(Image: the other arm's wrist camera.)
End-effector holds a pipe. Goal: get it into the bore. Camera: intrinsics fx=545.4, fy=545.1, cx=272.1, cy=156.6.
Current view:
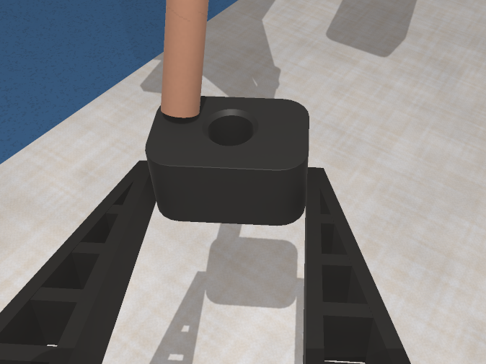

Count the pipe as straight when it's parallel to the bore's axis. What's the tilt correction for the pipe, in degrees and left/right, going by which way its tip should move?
10.6° right
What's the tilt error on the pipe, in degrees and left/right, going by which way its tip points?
10.6° left
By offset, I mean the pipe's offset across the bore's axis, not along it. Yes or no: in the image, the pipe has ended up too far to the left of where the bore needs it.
Yes
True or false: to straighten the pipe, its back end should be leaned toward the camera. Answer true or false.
true
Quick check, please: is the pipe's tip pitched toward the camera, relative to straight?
Yes
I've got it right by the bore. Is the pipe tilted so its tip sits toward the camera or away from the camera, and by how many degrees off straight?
Tip toward the camera, 18.0°
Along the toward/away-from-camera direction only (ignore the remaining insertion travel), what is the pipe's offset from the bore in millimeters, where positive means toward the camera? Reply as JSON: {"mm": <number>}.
{"mm": -5.5}
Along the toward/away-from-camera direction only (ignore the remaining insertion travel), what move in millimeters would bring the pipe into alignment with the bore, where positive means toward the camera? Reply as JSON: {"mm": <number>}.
{"mm": 5.5}
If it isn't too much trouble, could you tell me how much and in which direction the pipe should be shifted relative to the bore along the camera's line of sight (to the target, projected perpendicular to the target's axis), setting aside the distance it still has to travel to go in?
5.5 mm toward the camera
